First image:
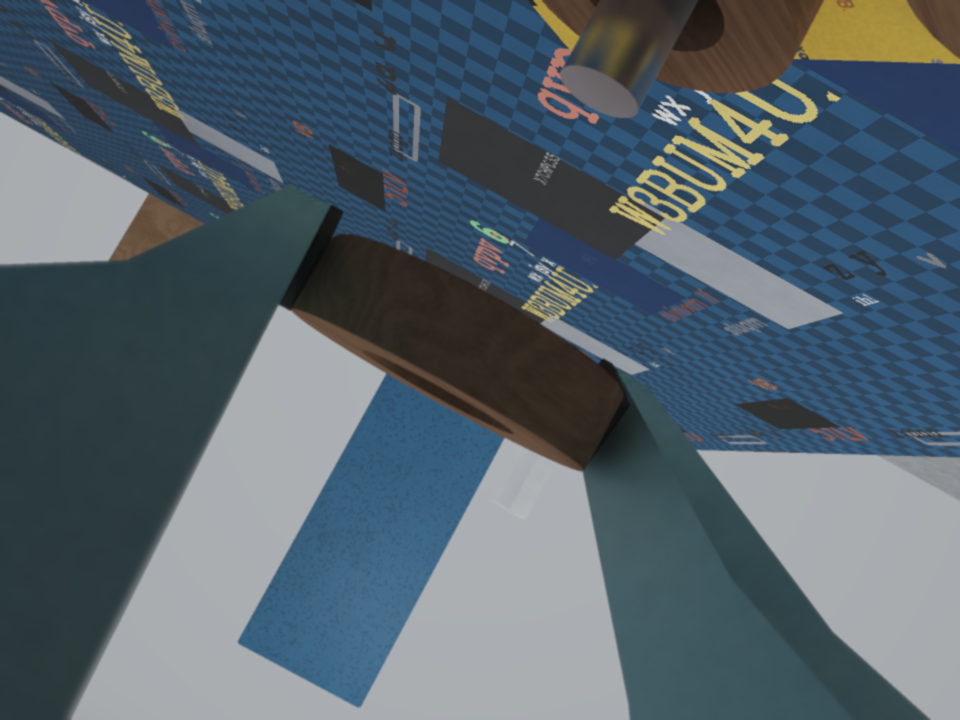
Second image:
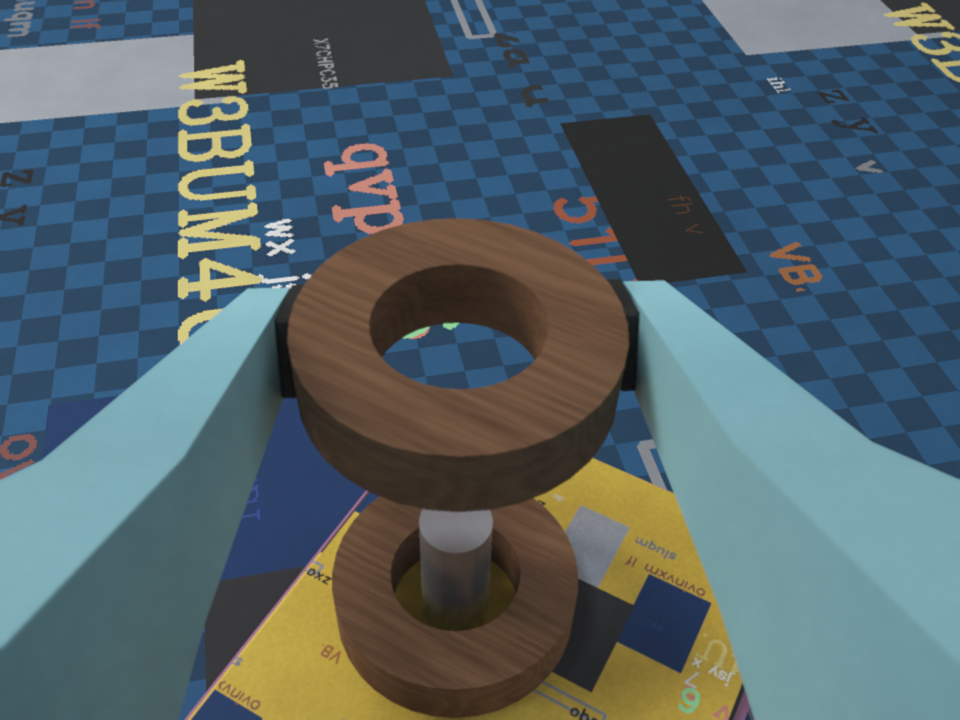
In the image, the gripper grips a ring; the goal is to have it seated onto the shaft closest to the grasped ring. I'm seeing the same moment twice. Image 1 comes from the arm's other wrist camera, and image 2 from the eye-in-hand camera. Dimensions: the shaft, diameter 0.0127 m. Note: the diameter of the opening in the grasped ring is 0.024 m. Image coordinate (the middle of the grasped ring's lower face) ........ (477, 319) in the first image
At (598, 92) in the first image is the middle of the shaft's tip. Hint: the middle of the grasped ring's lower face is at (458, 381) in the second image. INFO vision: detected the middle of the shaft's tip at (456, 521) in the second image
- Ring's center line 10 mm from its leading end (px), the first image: (442, 382)
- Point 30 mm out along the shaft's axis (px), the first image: (501, 269)
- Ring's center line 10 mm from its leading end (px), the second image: (458, 331)
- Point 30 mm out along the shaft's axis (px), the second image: (456, 406)
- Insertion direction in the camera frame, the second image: [-0.02, 0.70, 0.72]
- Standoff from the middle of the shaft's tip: 38 mm
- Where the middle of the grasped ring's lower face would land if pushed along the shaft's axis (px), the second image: (456, 533)
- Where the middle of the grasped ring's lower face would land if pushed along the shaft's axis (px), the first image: (604, 87)
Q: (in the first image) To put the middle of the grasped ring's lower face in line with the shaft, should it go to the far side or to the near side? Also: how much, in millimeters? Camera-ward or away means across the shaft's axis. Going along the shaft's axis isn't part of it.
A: Far side, 2 mm
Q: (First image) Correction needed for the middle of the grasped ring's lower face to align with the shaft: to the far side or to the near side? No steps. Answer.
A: Far side
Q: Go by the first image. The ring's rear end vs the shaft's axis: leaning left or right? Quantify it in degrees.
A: 0 degrees
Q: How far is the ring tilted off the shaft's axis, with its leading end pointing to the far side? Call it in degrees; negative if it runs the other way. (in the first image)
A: 0
